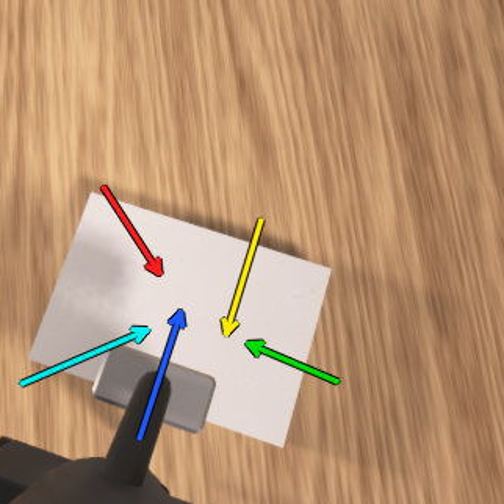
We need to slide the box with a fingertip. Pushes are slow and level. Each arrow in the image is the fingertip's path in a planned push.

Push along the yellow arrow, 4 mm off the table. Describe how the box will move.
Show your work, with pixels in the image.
The push goes from (261, 220) to (226, 333).
In the image, it goes mostly down.
The center of mass is at (181, 315).
The push's line passes right of the center of mass.
Pushing down, right of the center of mass, turns it clockwise.
Answer: It slides, and turns clockwise by about 25° (seen from above).
